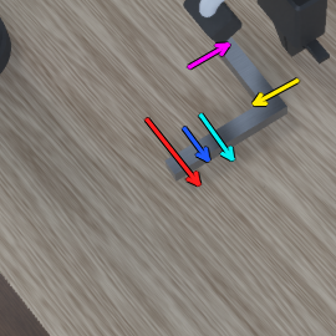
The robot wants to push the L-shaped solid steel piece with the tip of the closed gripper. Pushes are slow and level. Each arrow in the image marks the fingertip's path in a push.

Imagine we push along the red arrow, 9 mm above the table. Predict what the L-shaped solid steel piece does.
It slides, and turns counterclockwise by about 25° (seen from above).
